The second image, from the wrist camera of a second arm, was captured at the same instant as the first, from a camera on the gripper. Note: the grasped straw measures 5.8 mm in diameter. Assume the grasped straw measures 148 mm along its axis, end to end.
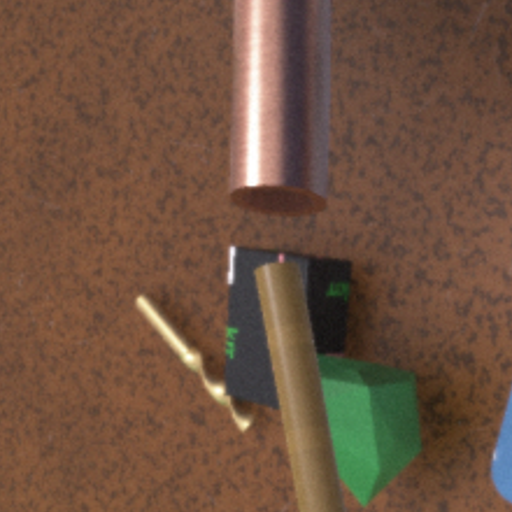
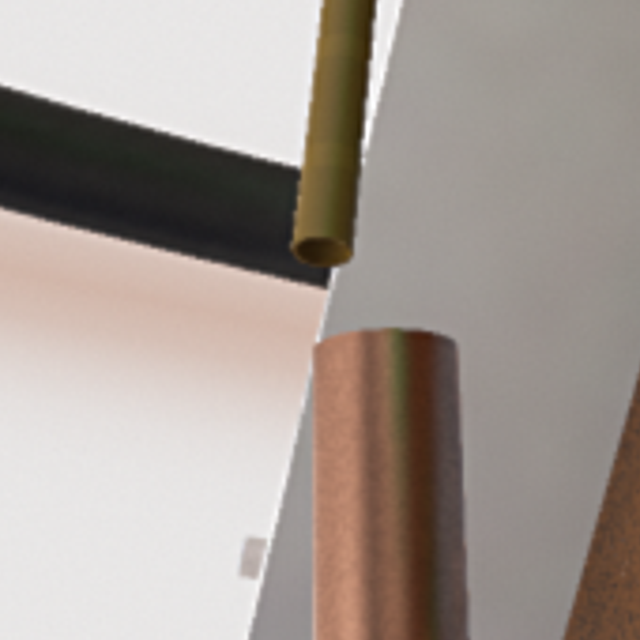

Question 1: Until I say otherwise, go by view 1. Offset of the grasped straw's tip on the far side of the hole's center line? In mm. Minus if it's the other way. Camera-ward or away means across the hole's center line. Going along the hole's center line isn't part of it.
-7
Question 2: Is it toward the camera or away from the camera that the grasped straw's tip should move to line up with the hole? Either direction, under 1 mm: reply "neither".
away
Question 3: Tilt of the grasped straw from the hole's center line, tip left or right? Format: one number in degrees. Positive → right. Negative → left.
-12
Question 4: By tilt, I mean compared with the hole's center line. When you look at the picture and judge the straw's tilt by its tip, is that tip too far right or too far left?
The tip is too far left.
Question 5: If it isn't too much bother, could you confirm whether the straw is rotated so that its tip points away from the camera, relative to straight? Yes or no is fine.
Yes
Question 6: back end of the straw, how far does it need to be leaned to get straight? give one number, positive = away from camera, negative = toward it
+2°
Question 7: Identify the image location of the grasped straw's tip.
(277, 268)
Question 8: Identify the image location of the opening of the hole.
(278, 201)
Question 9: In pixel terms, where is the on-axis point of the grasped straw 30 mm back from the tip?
(320, 496)
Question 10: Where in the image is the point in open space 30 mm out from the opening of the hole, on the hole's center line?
(273, 420)
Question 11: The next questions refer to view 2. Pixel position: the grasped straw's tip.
(322, 252)
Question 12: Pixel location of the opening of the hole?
(385, 350)
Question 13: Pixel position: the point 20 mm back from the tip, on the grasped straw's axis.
(340, 82)
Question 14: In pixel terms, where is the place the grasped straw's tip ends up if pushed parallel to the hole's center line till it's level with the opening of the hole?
(323, 364)
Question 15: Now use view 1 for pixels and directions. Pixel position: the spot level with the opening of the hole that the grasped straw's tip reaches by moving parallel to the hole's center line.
(279, 183)
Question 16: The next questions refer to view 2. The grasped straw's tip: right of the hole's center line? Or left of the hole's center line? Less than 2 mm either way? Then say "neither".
left
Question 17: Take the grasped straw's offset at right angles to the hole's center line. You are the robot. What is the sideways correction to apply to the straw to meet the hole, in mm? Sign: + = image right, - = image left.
+6 mm
